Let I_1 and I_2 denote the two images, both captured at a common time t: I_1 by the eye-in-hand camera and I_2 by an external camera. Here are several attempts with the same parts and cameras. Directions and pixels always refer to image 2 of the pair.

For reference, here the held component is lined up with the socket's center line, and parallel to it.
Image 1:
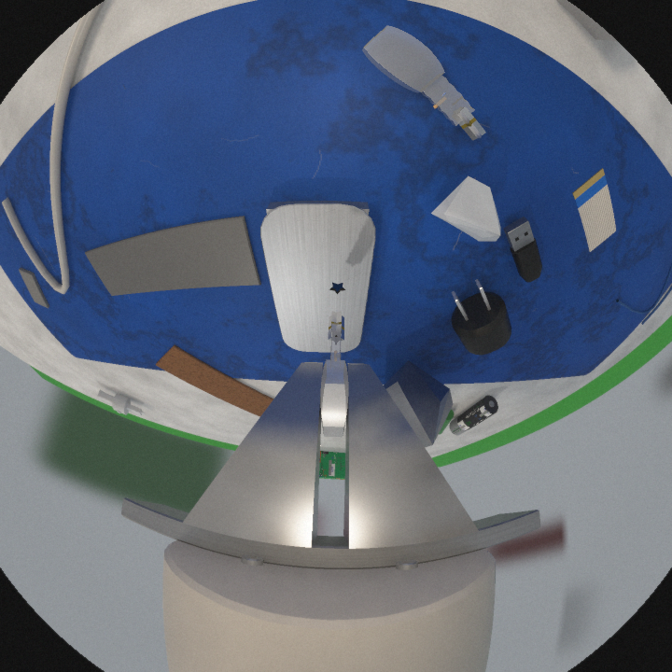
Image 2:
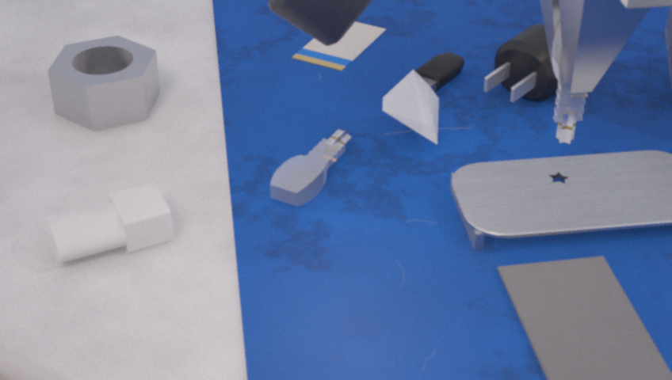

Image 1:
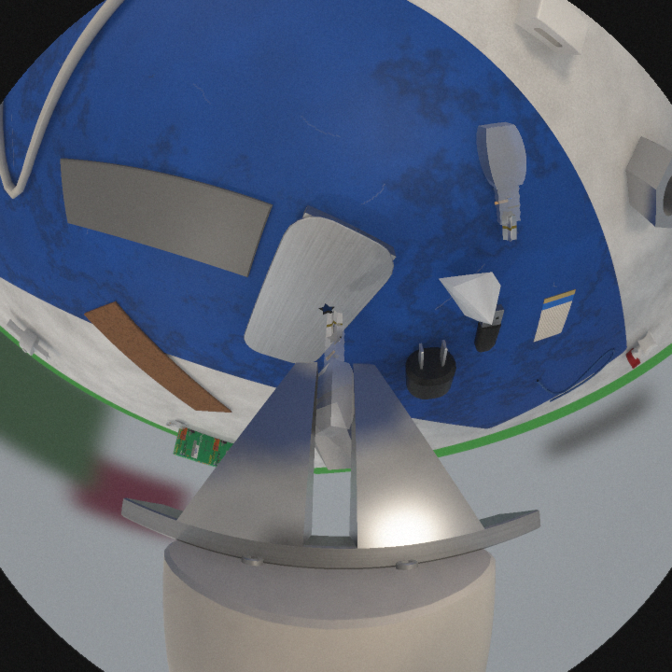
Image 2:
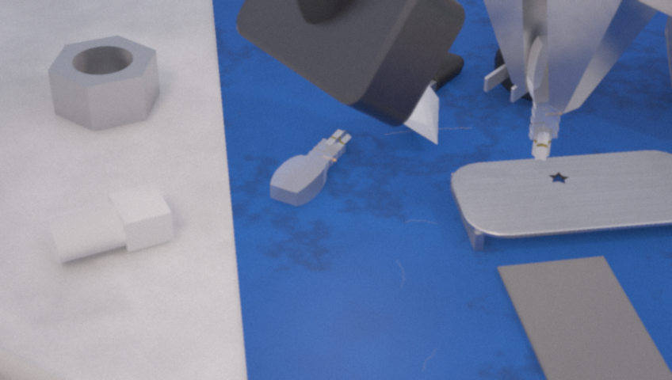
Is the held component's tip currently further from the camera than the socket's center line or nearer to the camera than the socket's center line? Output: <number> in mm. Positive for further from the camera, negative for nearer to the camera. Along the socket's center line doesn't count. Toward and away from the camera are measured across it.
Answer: -2.8
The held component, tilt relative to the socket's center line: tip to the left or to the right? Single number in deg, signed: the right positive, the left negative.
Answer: 0
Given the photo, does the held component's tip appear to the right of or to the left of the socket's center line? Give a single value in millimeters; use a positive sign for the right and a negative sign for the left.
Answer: -7.6

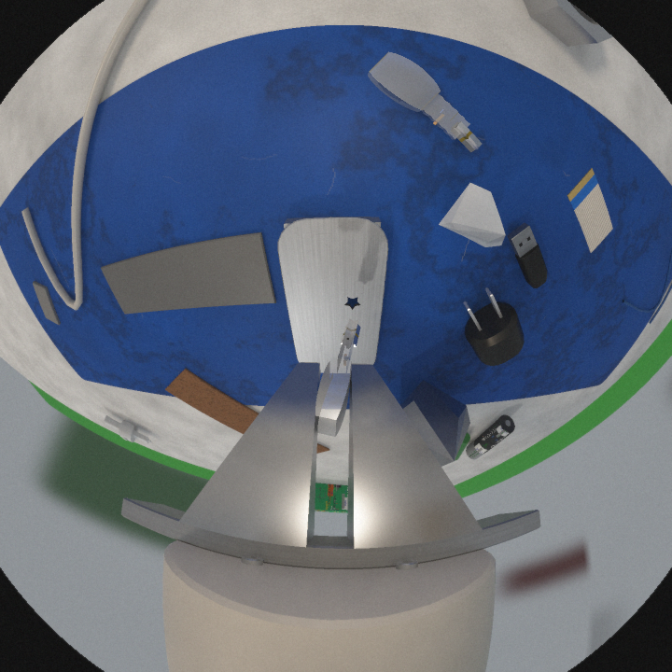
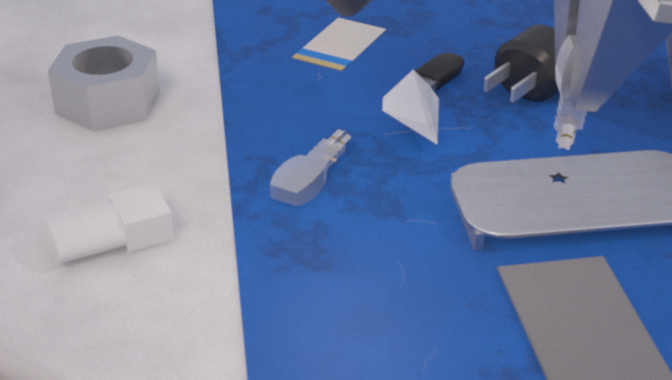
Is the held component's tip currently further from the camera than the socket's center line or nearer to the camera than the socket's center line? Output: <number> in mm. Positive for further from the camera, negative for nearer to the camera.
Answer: 0.2
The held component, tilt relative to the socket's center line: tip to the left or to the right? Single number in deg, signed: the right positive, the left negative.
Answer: -3
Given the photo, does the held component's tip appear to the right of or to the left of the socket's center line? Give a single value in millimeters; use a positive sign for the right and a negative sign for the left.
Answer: 0.1

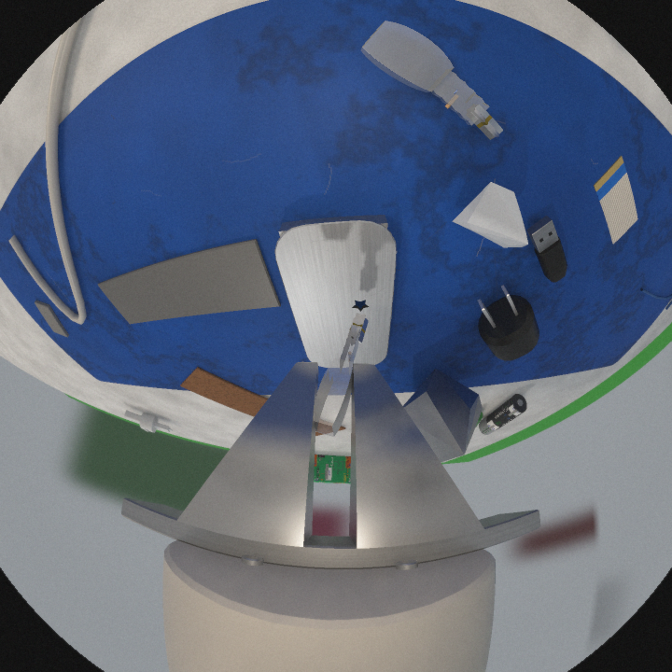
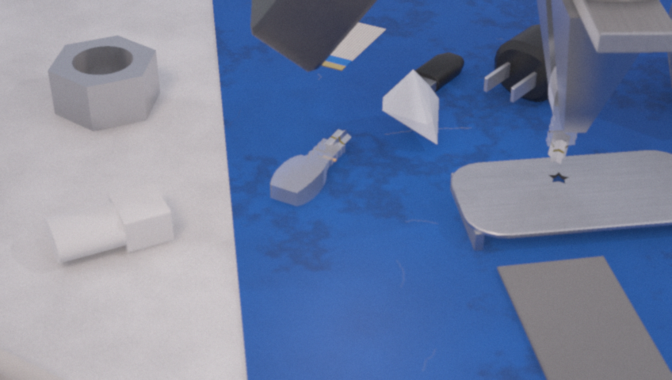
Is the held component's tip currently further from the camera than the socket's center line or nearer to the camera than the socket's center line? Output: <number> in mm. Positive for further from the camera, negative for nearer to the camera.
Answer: -0.8
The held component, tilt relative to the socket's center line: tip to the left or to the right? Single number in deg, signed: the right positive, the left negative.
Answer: -4
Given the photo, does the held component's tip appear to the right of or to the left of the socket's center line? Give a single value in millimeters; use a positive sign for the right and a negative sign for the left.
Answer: -2.0
